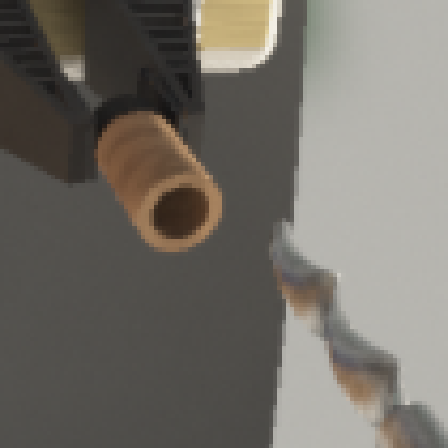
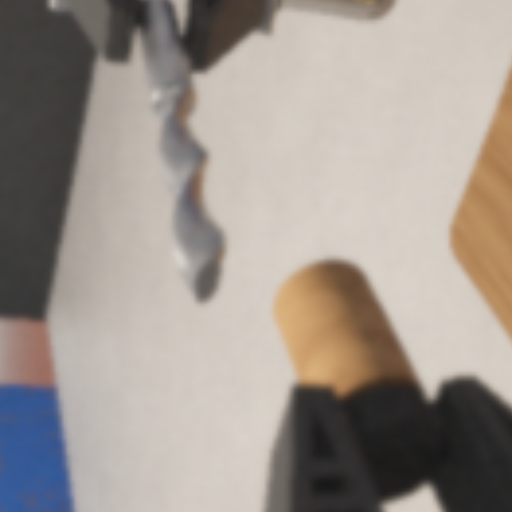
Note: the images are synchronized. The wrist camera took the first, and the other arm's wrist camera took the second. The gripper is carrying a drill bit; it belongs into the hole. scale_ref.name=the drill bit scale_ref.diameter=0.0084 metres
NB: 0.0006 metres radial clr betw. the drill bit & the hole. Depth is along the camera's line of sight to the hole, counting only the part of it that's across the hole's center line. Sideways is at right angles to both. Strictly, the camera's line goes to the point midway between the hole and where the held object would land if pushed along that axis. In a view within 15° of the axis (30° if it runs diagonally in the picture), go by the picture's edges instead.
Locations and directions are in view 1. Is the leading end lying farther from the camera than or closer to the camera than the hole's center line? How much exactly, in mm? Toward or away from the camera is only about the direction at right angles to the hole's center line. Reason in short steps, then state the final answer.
View 1: leading end at (279, 242), hole at (180, 213)
View 2: leading end at (207, 282), hole at (321, 300)
Let g be the gap along the axis, d the offset away from view 1's camera, and s the offset to the right in view 1
s ≈ 9.7 mm
In view 1 it looks 12.2 mm out along the axis: 0.61 g + 0.79 d - 0.04 s = 12.2
In view 2 it looks 8.9 mm out along the axis: 0.7 g - 0.25 d + 0.67 s = 8.9
Solving: g = 7.1 mm, d = 10.4 mm
=> farther, 10.4 mm
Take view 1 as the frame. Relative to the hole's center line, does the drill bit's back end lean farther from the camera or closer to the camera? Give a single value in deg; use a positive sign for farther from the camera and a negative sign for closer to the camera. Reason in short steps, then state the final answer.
Leading end at (279, 242)
30 mm back along its center line: (354, 352)
If it were straight, that would be at (369, 363)
The difference has a component of 16.9 px closer to the camera
At about 4.92 px/mm, that's 16.9 / 4.92 = 3.4 mm
Its back end leans asin(3.4 / 30) = 7° that way, so its leading end points farther from the camera
=> -7
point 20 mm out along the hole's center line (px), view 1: (229, 286)
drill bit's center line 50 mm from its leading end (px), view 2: (172, 92)
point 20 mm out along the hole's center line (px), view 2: (281, 214)
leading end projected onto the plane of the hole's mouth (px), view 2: (218, 316)
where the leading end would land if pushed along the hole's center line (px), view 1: (261, 218)
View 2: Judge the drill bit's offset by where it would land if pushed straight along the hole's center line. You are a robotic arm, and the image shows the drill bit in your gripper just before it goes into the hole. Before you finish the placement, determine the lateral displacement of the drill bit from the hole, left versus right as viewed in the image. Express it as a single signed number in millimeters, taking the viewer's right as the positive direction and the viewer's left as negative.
-13.5 mm
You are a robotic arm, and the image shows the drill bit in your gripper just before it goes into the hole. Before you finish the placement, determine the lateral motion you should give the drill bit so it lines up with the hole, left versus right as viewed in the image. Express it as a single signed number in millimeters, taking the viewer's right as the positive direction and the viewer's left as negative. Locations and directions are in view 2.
+13.5 mm
